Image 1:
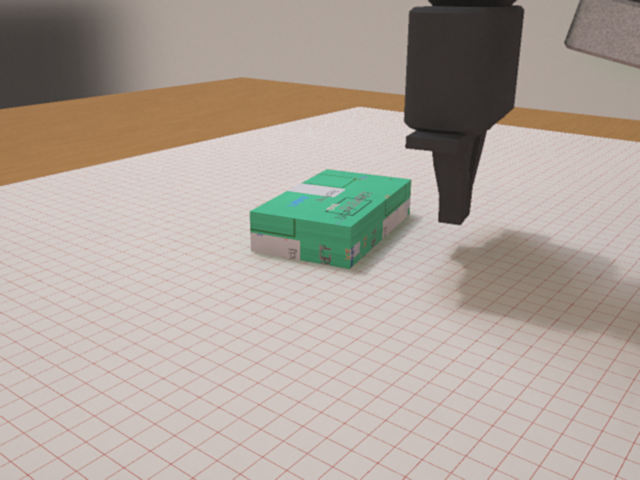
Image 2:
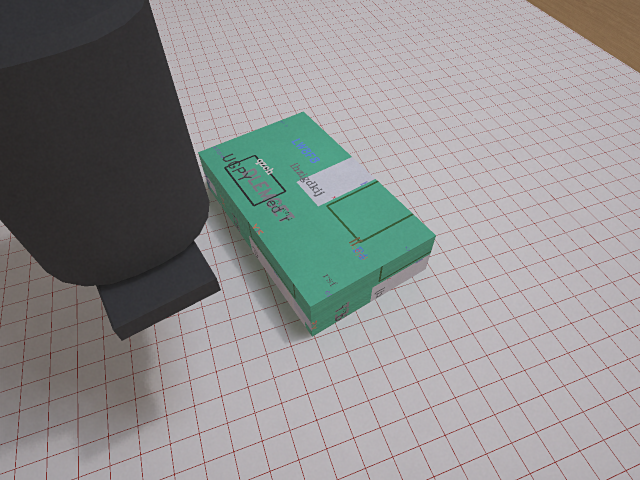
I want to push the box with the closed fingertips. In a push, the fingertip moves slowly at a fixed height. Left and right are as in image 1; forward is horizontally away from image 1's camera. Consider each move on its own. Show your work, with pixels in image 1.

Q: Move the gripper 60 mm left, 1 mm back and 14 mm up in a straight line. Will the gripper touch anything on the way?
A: Path of the gripper's tip: [454, 218] to [340, 192]
Height above the table: 18 mm to 32 mm
Nothing is in the way.
Answer: No

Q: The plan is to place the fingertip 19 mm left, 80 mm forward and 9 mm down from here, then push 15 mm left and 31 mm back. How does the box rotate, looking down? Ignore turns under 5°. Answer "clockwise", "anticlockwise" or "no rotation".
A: Center of mass: [336, 212]
Path: [399, 191] to [381, 206]
Looking along the push, its line passes 16 mm left of the center of mass.
Pushing on the left turns it clockwise.
Answer: clockwise
